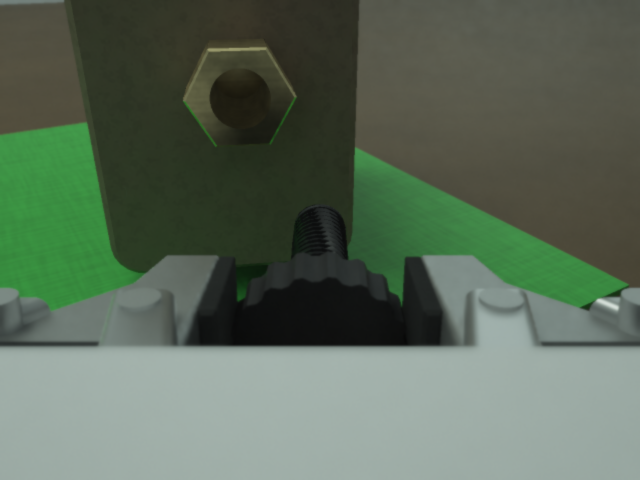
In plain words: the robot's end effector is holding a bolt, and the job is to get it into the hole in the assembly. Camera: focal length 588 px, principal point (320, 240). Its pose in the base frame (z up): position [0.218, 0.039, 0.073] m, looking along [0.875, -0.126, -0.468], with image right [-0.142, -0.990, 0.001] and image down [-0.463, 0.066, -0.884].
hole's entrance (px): (240, 99)
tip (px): (319, 226)
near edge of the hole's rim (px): (232, 69)
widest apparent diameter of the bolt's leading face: 50 px
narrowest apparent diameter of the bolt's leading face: 45 px
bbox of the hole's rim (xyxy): [209, 68, 270, 128]
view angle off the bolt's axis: 26°
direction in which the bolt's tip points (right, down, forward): [0.00, -0.46, 0.89]
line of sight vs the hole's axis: 14°
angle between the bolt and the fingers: 6°
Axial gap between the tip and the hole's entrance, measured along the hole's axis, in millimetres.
Hard to tell when looking along the axis: about 2 to 14 mm. A look from the side would settle it.
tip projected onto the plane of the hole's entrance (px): (313, 208)
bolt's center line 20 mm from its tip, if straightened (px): (337, 281)
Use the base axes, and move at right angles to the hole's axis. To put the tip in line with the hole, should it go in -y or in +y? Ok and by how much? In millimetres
13.4 mm +y
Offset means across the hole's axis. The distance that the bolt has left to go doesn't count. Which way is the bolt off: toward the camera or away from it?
Away from the camera, 24.9 mm.
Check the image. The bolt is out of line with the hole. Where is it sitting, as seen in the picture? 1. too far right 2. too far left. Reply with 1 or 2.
1
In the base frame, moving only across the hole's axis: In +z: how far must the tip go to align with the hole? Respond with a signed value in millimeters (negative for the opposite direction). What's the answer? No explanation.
22.8
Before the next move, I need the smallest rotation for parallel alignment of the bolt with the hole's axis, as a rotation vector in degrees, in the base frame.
[0, -1, 8]
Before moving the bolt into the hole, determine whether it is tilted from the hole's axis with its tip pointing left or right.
right
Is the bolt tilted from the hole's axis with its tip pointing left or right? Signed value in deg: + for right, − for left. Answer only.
8
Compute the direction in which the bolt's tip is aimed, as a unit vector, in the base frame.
[0.99, -0.14, -0.01]
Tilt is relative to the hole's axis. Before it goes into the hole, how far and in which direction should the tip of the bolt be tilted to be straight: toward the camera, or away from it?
2° toward the camera
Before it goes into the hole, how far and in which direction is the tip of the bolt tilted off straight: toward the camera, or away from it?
2° away from the camera
